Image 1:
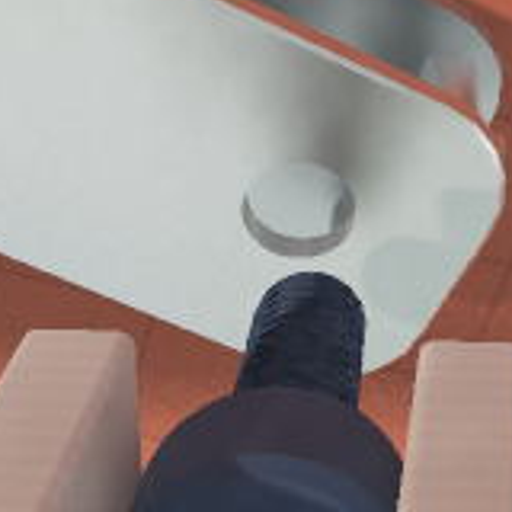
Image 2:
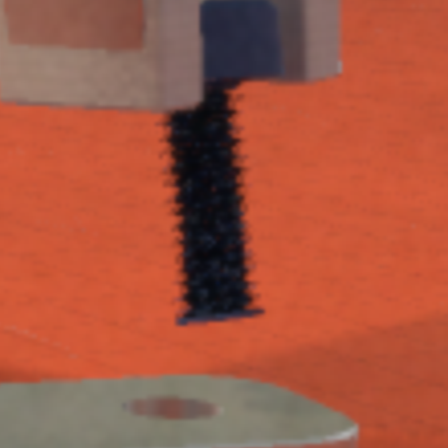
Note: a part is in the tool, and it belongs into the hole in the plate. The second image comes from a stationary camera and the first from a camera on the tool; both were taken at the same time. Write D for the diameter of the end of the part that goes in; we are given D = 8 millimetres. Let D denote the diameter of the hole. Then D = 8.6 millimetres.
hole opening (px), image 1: (298, 211)
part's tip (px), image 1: (309, 321)
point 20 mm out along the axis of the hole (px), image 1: (259, 419)
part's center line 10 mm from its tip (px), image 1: (295, 402)
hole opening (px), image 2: (172, 408)
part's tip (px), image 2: (220, 319)
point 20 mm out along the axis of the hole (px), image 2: (190, 184)
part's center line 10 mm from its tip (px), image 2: (209, 207)
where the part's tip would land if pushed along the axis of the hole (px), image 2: (213, 411)
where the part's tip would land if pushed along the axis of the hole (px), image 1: (321, 244)
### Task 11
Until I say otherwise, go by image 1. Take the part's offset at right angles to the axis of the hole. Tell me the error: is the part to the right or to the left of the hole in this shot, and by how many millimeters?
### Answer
To the right, 2.2 millimeters
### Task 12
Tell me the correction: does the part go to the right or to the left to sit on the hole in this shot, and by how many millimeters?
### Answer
To the left, 2.2 millimeters
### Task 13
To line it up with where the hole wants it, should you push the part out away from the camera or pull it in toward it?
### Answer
Pull in
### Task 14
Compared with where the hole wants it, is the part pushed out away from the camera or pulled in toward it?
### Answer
Pushed out
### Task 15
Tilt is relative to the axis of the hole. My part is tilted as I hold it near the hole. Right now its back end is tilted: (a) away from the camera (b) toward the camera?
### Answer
b
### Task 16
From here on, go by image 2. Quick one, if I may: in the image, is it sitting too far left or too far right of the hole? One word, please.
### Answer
right
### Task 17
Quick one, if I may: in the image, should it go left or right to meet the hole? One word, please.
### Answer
left
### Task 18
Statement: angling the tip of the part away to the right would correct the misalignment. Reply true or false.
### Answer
false
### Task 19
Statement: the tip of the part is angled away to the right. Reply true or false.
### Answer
true
